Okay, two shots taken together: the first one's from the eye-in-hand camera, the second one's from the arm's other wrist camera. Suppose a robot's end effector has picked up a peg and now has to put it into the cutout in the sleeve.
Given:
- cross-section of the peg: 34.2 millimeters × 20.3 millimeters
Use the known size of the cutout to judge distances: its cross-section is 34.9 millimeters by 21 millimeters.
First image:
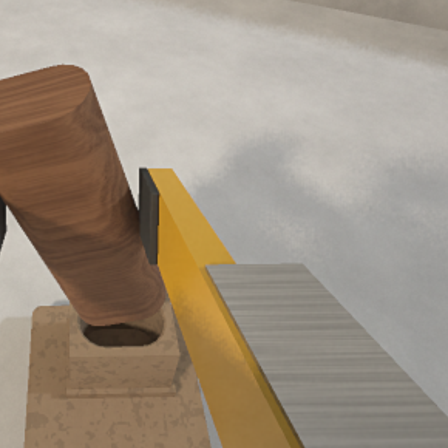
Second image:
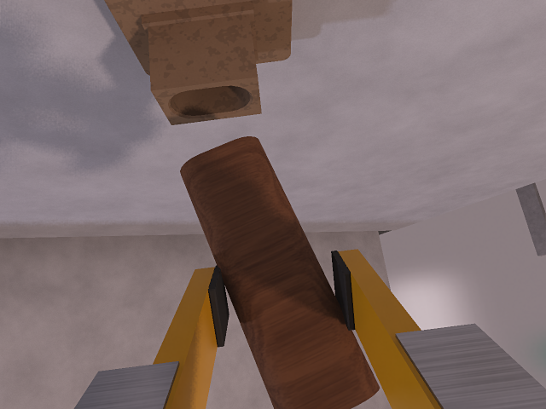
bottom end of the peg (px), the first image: (119, 294)
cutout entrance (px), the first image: (121, 319)
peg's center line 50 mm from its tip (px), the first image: (80, 216)
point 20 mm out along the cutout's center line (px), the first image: (124, 293)
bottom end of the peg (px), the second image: (220, 158)
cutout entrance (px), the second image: (211, 103)
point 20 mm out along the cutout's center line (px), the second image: (214, 144)
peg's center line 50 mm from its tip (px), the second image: (271, 273)
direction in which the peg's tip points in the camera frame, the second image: [-0.41, -0.86, 0.30]
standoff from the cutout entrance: 29.0 mm
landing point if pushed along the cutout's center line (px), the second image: (214, 95)
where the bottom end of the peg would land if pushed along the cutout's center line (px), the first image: (116, 332)
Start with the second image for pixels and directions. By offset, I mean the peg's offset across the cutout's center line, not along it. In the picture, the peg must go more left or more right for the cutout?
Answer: More left
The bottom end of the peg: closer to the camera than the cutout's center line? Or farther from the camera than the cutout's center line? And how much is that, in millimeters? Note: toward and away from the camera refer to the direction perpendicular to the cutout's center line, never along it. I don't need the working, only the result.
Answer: closer, 5.8 mm
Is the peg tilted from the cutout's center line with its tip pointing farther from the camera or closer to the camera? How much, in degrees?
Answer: farther, 4°
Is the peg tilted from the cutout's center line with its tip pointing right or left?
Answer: left
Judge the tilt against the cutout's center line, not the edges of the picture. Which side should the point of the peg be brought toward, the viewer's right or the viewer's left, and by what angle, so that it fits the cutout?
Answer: The viewer's right, 16°
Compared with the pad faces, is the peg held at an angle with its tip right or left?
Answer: left
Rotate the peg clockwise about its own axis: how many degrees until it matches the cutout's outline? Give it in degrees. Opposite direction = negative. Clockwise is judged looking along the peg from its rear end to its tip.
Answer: 0
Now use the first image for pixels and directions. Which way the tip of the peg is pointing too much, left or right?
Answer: It points too much to the right.
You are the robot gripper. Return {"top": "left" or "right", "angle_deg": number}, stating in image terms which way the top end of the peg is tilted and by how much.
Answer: {"top": "left", "angle_deg": 16}
